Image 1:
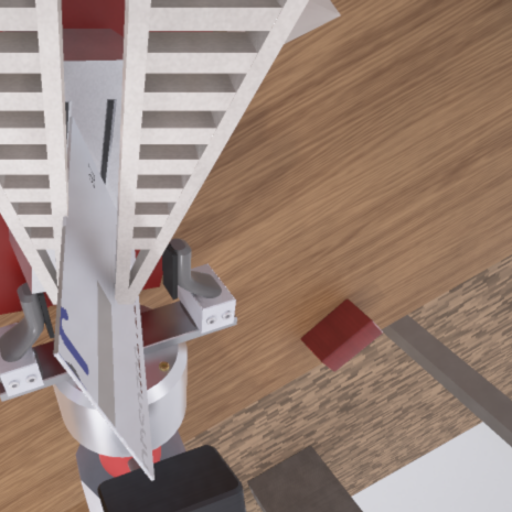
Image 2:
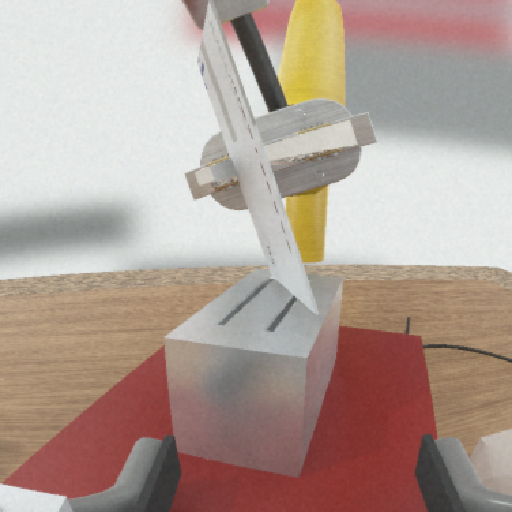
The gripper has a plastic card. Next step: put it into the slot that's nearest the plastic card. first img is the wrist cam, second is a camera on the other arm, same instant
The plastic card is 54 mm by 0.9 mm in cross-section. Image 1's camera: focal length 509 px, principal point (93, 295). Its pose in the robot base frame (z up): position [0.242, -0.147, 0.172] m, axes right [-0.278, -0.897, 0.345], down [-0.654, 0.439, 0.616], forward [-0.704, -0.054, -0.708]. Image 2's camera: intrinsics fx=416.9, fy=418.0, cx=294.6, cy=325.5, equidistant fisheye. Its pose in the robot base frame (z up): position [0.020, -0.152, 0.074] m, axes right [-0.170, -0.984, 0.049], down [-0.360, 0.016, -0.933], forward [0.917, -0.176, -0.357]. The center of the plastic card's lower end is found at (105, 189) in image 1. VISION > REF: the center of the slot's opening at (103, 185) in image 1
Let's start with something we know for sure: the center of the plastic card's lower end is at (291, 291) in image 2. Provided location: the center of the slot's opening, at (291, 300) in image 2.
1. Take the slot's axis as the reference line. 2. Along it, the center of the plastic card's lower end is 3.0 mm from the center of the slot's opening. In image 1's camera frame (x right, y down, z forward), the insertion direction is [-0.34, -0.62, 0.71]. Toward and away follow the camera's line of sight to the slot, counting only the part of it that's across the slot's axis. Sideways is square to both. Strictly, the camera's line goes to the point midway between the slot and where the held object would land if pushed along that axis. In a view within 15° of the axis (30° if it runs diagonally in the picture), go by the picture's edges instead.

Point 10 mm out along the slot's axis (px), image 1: (114, 200)
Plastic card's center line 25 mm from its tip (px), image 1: (107, 238)
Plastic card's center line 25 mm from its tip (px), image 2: (266, 218)
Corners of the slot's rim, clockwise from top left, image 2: (304, 280), (309, 281), (272, 330), (265, 329)
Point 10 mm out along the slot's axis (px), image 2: (293, 270)
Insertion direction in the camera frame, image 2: [-0.05, 0.93, 0.36]
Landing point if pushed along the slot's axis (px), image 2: (290, 300)
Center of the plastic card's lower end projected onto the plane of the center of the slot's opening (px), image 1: (102, 184)

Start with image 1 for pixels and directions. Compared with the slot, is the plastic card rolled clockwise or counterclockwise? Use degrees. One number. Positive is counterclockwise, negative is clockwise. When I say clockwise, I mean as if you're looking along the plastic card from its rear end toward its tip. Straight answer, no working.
+28.3

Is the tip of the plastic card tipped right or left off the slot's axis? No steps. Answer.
Right

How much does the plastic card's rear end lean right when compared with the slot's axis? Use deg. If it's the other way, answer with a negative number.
-19.5

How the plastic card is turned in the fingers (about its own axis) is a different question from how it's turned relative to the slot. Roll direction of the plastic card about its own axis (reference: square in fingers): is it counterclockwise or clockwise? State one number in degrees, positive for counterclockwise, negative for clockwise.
+22.6

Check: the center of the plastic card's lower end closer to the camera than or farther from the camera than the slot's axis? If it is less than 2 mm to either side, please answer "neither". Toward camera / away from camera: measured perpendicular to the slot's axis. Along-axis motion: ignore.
neither
